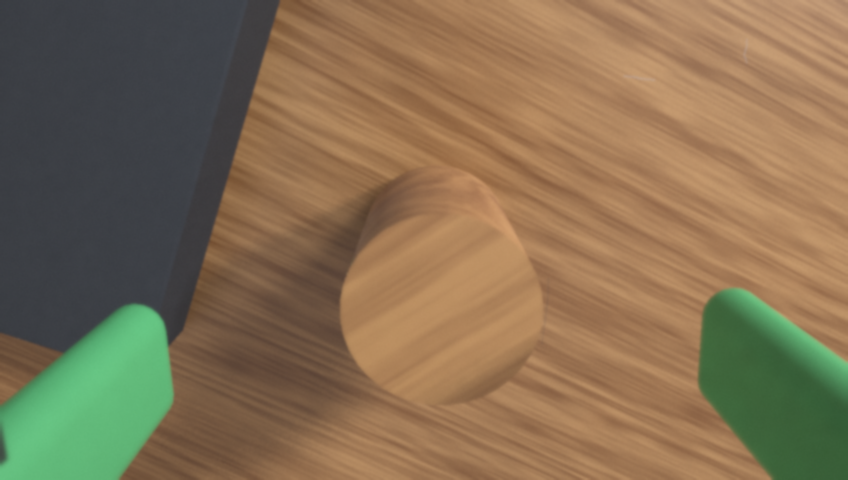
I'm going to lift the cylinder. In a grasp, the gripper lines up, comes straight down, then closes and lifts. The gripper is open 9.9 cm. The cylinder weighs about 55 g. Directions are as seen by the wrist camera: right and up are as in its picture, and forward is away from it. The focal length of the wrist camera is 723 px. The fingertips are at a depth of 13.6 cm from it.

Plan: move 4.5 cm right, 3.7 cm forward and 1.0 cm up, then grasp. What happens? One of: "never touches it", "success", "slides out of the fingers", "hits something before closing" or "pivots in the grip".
hits something before closing
